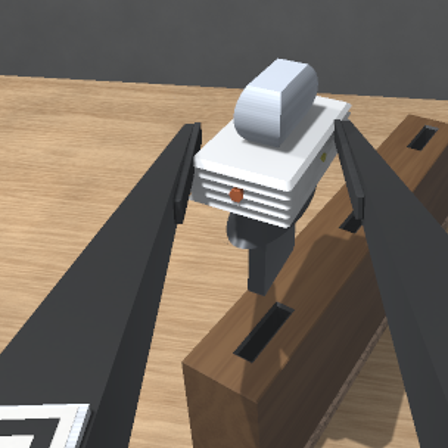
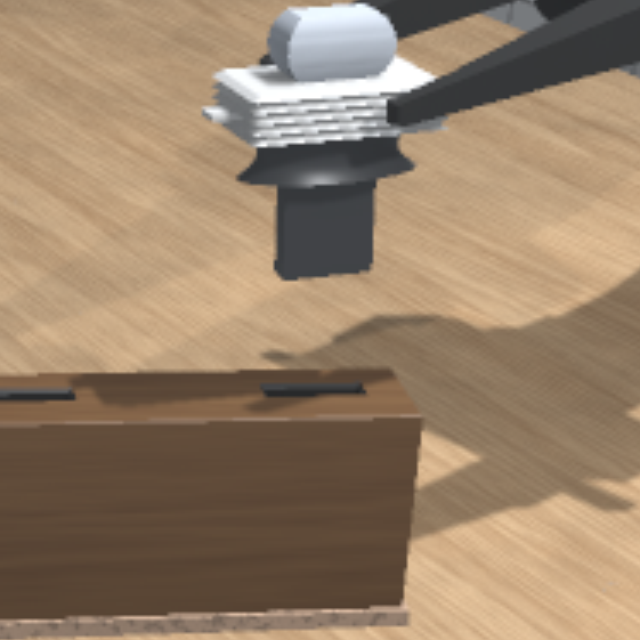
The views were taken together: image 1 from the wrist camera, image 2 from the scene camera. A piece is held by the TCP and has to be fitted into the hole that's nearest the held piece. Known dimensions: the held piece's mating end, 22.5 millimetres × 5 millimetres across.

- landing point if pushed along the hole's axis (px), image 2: [313, 381]
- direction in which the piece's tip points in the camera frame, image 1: [-0.03, 0.90, 0.43]
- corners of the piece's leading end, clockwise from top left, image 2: [276, 274], [360, 265], [369, 271], [284, 281]
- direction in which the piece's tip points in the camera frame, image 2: [-0.01, 0.95, 0.33]
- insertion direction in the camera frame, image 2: [-0.05, 0.93, 0.37]
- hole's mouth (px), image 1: [265, 330]
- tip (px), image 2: [323, 273]
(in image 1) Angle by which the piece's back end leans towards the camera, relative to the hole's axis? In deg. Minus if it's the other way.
0
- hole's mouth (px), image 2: [313, 389]
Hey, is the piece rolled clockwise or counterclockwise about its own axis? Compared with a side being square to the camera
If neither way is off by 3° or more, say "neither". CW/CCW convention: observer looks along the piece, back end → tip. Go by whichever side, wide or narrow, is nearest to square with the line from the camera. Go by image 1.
clockwise
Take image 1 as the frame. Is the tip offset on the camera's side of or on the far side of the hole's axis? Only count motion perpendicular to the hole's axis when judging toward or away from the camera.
camera's side
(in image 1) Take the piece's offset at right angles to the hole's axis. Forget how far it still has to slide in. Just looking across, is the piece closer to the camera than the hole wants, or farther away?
closer
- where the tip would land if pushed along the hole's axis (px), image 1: [275, 338]
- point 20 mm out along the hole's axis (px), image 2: [320, 311]
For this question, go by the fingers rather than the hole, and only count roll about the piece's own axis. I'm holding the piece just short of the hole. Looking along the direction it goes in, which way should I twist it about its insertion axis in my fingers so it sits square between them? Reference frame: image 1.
Counterclockwise
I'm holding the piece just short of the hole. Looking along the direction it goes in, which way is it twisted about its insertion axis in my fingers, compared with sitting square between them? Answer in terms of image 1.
Clockwise
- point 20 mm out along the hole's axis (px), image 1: [262, 282]
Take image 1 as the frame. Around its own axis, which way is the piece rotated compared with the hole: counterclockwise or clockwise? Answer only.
counterclockwise
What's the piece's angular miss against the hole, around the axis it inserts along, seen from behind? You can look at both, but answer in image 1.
10 degrees counterclockwise
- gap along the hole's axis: 27.7 mm
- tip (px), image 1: [272, 269]
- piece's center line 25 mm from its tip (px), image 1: [274, 198]
